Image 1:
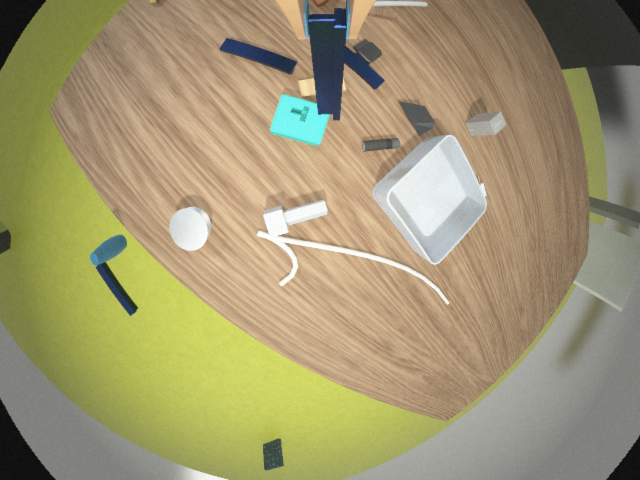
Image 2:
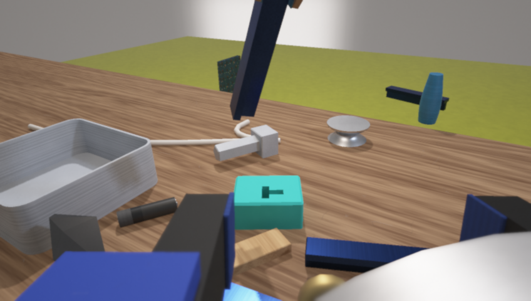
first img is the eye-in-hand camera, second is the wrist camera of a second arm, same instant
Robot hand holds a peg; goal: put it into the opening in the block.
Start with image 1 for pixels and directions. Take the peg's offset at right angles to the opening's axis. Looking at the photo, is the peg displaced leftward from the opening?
No
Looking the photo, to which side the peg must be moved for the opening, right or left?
Left
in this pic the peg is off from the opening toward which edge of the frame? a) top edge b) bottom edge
b
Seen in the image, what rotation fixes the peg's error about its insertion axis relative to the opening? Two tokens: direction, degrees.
clockwise 15
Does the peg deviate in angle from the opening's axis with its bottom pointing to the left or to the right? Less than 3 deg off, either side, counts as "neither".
right
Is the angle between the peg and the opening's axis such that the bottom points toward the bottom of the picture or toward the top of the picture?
down
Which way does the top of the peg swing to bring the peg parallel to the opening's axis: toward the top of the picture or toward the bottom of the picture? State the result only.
down
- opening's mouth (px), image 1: (299, 112)
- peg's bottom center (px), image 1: (328, 111)
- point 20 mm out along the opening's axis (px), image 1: (300, 108)
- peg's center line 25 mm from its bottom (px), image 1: (328, 95)
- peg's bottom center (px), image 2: (242, 114)
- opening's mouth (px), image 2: (272, 192)
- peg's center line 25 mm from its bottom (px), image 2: (249, 87)
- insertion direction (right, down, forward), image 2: [0.02, 0.89, 0.45]
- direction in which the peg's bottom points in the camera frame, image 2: [-0.26, 0.73, 0.64]
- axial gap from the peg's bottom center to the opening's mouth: 0.068 m
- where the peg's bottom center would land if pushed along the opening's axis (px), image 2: (246, 187)
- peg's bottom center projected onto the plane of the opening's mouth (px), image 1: (316, 125)
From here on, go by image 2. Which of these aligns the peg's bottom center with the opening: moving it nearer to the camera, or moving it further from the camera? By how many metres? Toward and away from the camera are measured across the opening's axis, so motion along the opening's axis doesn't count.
nearer, 0.010 m
